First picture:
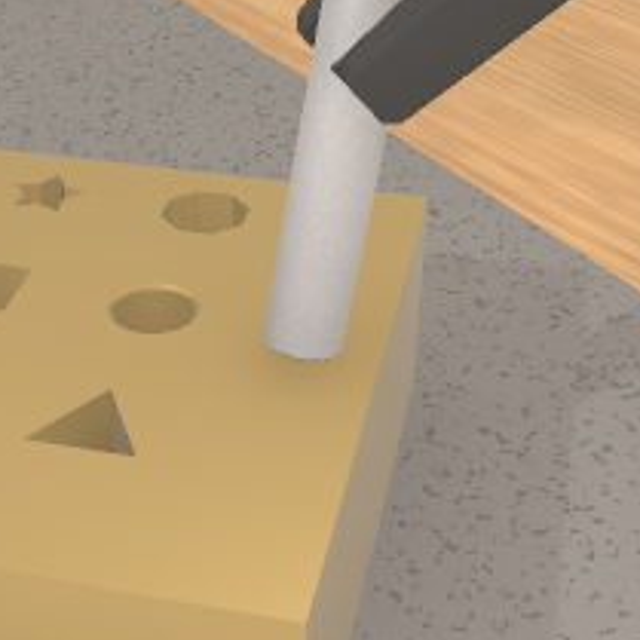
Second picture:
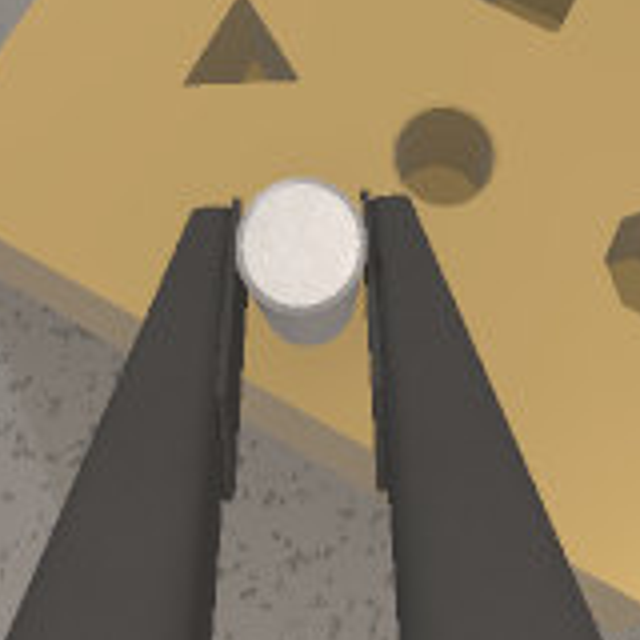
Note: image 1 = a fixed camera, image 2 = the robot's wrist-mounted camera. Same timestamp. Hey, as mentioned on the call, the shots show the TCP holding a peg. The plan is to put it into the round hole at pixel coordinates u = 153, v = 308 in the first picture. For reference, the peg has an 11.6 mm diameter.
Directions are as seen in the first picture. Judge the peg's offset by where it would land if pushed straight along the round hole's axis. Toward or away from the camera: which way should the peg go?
Away from the camera

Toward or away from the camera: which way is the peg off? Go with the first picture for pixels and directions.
Toward the camera

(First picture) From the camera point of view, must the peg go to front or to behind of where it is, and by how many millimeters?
To behind, 12.6 mm

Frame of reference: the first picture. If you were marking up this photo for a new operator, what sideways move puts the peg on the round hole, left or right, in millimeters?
Left, 22.1 mm

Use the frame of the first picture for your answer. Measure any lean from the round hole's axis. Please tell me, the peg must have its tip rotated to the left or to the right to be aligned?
To the right.

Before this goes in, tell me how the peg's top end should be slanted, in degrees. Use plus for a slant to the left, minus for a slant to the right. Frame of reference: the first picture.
+8°

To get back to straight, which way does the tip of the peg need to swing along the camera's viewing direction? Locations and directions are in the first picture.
Away from the camera

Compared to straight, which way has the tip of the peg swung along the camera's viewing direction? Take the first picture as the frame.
Toward the camera

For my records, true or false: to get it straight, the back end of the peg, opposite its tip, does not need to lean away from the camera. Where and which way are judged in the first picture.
True
